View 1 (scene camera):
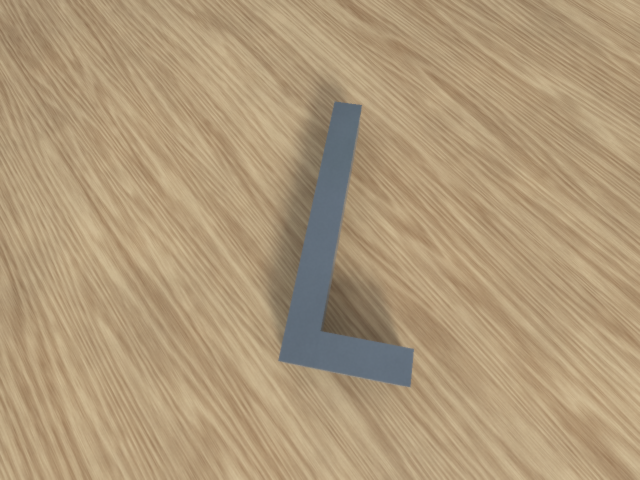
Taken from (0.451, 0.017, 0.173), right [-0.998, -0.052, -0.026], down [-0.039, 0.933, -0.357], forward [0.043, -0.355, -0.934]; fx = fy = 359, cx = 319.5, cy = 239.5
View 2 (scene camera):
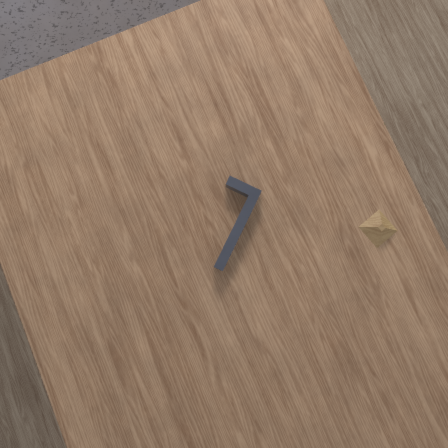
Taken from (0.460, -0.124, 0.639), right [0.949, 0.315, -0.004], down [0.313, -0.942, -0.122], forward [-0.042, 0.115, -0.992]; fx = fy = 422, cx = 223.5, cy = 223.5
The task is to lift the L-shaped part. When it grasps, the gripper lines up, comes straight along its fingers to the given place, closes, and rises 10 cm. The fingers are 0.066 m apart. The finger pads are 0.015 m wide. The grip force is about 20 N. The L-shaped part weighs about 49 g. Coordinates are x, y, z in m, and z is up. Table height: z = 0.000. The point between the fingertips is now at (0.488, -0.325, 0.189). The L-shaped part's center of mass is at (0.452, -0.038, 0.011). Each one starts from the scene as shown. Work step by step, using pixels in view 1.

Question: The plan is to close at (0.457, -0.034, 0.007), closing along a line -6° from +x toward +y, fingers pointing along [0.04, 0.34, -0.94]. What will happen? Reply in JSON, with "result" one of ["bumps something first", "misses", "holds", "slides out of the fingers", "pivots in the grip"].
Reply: Open fingertips: (255, 253) and (390, 273)
Their height above the table: 0.007 m
Way in: clear.
The fingers overlap it by 0.019 m from their tips.
Width at the pads: 0.014 m
Once gripped, the pads press on it head-on.
Weight: about 49 g
Center of mass: (333, 252)
The pads can hold that.
Answer: {"result": "holds"}

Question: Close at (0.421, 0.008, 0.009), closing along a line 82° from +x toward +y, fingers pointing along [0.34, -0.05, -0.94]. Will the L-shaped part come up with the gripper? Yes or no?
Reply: Open fingertips: (390, 442) and (408, 284)
Their height above the table: 0.009 m
Way in: clear.
The fingers overlap it by 0.013 m from their tips.
Width at the pads: 0.014 m
Once gripped, the pads press on it head-on.
Weight: about 49 g
Center of mass: (333, 252)
The pads can hold that.
Answer: Yes

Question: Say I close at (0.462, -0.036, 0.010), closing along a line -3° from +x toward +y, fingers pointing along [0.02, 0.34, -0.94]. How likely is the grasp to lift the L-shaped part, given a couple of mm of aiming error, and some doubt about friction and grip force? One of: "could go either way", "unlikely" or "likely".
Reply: Open fingertips: (245, 250) and (381, 263)
Their height above the table: 0.010 m
Way in: clear.
The fingers overlap it by 0.016 m from their tips.
Width at the pads: 0.014 m
Once gripped, the pads press on it head-on.
Weight: about 49 g
Center of mass: (333, 252)
The pads can hold that.
Answer: likely
